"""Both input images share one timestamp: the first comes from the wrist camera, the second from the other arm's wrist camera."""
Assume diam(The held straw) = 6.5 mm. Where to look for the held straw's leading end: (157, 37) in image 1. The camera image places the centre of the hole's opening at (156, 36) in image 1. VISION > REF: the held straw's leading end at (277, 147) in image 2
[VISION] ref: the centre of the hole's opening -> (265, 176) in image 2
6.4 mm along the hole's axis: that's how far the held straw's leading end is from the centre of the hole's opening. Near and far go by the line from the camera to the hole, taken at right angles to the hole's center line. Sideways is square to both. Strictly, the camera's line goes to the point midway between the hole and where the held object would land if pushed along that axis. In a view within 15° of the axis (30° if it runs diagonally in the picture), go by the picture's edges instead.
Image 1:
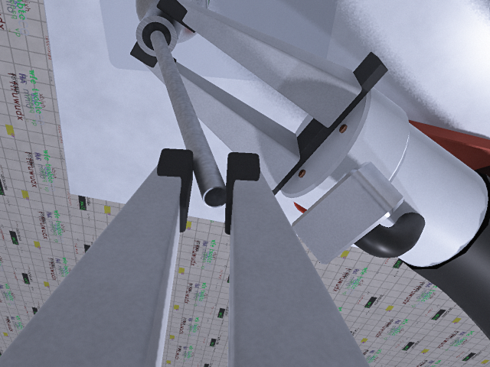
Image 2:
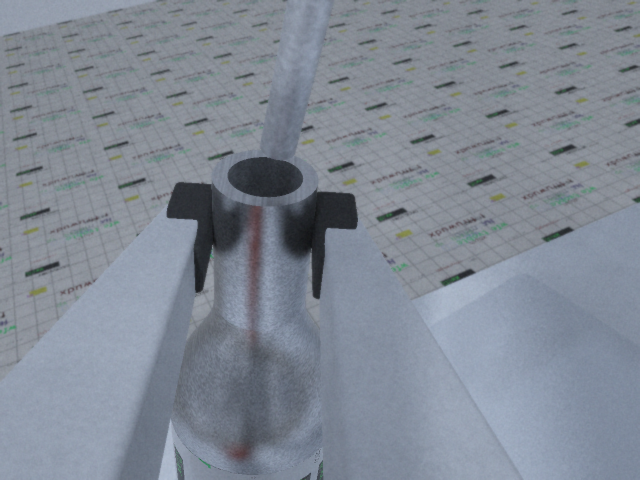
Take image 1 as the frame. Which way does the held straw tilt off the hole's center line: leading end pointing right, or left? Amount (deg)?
12.9° left
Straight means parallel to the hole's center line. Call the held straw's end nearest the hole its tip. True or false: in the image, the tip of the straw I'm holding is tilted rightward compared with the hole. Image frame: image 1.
False
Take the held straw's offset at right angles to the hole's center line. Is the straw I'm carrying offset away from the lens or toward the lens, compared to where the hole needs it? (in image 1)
It's offset toward the lens.
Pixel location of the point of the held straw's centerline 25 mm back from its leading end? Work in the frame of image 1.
(163, 55)
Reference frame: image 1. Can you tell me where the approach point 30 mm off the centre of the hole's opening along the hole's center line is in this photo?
(146, 57)
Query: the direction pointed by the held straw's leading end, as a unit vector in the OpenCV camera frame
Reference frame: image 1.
[-0.26, -0.55, 0.79]
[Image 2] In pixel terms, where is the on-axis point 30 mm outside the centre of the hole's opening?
(272, 10)
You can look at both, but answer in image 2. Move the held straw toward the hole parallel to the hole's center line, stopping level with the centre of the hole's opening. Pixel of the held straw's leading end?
(276, 178)
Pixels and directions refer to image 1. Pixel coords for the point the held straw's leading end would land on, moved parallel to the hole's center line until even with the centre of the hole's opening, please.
(159, 33)
